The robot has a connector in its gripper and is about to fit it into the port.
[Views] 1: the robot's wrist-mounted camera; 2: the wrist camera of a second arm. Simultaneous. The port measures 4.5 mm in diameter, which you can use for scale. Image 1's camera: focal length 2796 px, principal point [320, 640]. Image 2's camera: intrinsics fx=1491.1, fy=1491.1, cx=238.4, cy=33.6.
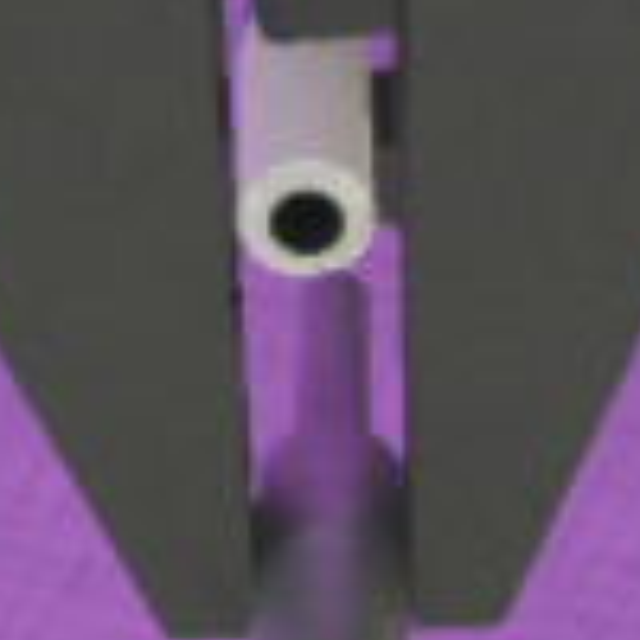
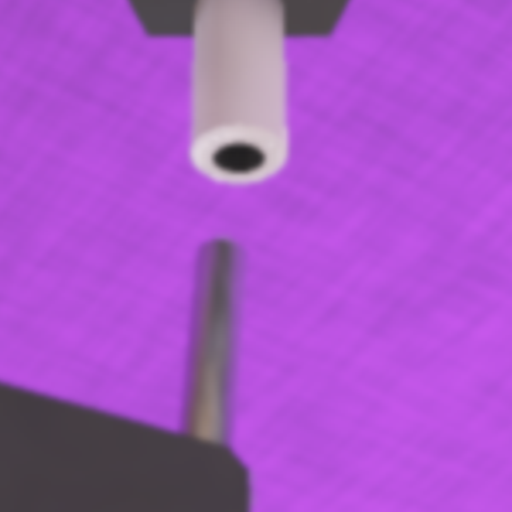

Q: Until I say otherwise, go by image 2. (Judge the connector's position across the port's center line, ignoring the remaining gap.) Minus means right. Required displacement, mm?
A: -1.2 mm
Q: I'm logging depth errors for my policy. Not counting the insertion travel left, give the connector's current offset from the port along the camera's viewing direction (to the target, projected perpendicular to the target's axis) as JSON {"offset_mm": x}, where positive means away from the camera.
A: {"offset_mm": -1.5}
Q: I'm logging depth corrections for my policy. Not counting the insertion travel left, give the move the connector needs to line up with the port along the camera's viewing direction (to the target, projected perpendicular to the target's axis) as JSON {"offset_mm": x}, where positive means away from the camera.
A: {"offset_mm": 1.5}
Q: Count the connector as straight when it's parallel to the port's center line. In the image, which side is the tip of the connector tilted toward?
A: Right
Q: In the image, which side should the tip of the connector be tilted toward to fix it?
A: Left
